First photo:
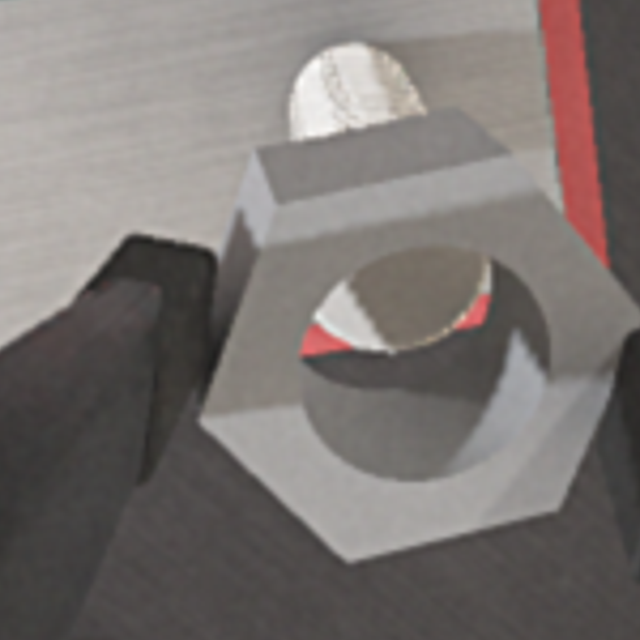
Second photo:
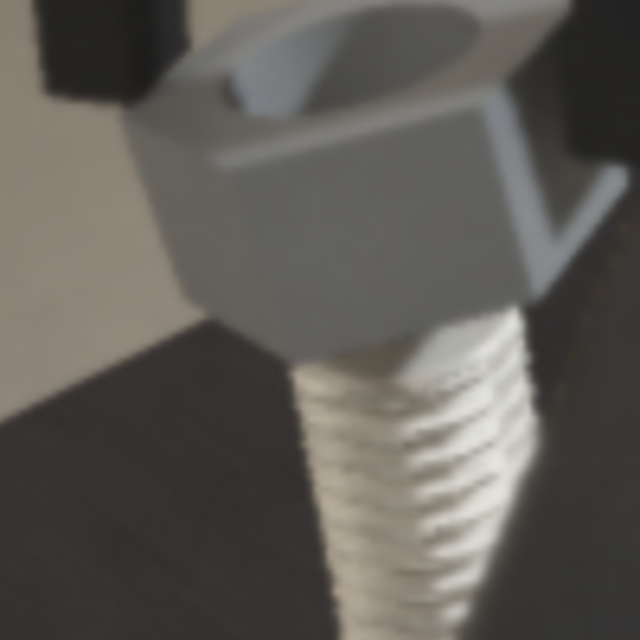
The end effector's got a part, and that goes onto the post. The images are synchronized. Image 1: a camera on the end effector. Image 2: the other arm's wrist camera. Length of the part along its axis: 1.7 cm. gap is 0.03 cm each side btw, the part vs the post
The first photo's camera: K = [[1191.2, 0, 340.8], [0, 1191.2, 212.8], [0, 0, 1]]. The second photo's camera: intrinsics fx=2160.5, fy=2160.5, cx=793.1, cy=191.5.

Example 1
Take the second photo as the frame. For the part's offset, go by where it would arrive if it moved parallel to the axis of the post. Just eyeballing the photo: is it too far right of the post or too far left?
It's too far right.
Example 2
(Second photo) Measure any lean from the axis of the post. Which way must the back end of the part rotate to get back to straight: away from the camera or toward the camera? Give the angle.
Toward the camera, 2°
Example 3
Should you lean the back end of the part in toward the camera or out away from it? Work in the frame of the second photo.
toward
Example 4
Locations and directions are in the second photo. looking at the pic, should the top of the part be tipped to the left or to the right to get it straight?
right
